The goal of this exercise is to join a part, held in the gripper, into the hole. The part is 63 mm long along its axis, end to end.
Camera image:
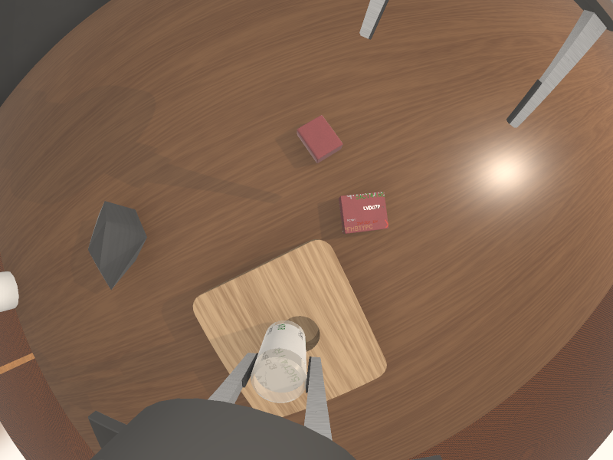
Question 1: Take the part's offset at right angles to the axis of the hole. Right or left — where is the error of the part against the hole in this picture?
Left
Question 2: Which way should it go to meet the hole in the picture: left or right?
Right
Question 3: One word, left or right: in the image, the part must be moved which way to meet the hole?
right
